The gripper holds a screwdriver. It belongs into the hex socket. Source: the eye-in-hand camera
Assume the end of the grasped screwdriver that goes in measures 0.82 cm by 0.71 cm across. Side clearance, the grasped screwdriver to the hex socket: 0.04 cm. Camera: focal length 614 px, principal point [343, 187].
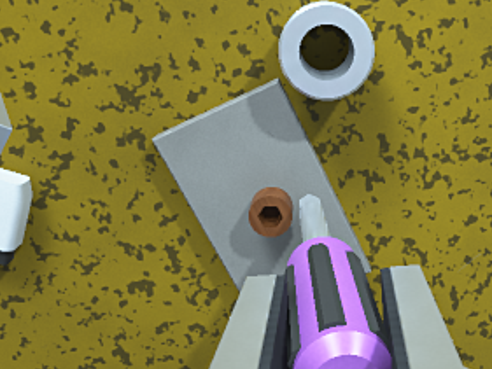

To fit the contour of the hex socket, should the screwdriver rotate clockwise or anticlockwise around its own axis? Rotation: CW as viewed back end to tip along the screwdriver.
Anticlockwise
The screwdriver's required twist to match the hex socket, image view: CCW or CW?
CCW
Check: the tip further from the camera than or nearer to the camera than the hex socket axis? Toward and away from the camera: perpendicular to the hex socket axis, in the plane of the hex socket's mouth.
Nearer
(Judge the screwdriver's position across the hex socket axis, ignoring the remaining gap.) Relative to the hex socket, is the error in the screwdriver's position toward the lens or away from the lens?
Toward the lens
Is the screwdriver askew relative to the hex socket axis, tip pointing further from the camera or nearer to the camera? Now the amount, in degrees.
Further, 2 degrees
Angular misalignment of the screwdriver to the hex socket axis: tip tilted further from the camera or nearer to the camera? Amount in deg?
Further, 2 degrees
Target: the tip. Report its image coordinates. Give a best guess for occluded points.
[309, 204]
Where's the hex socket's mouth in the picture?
[270, 216]
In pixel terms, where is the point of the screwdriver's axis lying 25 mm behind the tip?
[314, 228]
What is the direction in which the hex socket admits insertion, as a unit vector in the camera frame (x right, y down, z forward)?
[-0.06, -0.30, 0.95]
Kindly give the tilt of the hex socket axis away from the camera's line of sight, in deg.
21 degrees
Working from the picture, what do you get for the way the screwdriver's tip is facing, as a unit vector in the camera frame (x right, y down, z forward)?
[-0.11, -0.28, 0.95]
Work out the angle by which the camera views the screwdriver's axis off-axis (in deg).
18 degrees
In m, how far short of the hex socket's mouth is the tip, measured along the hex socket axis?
0.0022 m
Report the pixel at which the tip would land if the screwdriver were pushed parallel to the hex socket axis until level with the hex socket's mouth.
[309, 202]
